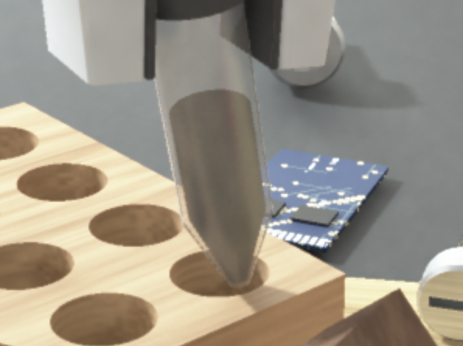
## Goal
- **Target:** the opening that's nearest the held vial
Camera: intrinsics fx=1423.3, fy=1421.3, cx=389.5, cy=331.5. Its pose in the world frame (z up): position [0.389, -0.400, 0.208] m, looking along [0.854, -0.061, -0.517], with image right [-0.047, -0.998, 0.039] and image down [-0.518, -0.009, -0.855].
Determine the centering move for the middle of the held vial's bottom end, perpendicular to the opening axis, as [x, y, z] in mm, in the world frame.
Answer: [4.2, 3.8, 0.0]

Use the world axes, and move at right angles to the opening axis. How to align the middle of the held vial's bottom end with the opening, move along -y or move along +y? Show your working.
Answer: Move right ≈ -3.5 mm, along [0.06, -1.00, 0.00]
Move farther from the camera ≈ 4.4 mm, along [1.00, 0.06, 0.00]
y: -3.5 × -1.0 + 4.4 × 0.06 = 3.8 mm
Answer: +y

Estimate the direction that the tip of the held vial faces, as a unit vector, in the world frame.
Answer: [0.11, -0.12, -0.99]

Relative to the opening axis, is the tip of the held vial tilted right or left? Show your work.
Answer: Tip at [239, 281]
50 mm back along its center line: [196, 29]
If it were straight, that would be at [234, 15]
The difference has a component of 38.0 px left
At about 6.2 px/mm, that's 38.0 / 6.2 = 6.1 mm
Its back end leans asin(6.1 / 50) = 7° that way, so its tip points right
Answer: right

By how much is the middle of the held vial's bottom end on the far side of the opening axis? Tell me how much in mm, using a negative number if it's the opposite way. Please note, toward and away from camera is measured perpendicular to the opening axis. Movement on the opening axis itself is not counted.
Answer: -4.4

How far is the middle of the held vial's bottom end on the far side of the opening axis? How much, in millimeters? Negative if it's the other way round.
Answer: -4.4

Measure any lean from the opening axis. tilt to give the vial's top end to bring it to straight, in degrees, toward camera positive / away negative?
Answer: -6°

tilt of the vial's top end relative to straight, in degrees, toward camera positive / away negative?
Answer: +6°

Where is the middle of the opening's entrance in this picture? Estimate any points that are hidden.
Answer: [219, 272]

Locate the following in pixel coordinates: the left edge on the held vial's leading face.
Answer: [228, 282]

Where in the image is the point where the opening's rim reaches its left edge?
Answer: [169, 273]

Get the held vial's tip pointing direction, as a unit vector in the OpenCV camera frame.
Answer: [0.07, 0.79, 0.61]

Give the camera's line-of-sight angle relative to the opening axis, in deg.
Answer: 61 degrees

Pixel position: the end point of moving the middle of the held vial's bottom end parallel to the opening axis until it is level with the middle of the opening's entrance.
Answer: [239, 283]

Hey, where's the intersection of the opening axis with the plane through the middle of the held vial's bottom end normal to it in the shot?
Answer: [219, 270]

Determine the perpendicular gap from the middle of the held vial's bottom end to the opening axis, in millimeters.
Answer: 5.6 mm
